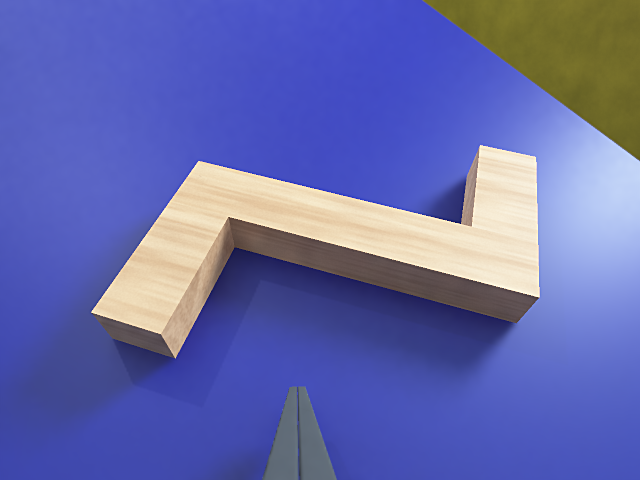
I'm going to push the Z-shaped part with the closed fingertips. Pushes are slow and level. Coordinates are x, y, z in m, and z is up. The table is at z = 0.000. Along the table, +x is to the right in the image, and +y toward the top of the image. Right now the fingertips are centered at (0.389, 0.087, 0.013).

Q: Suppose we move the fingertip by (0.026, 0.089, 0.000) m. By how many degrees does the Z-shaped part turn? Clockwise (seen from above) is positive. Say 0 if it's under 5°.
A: 0

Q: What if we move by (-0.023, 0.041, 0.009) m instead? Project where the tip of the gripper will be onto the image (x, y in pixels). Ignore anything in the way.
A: (242, 286)

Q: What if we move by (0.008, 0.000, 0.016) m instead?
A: (321, 383)

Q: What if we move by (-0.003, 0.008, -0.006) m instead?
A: (290, 381)

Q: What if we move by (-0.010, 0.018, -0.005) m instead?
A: (272, 357)
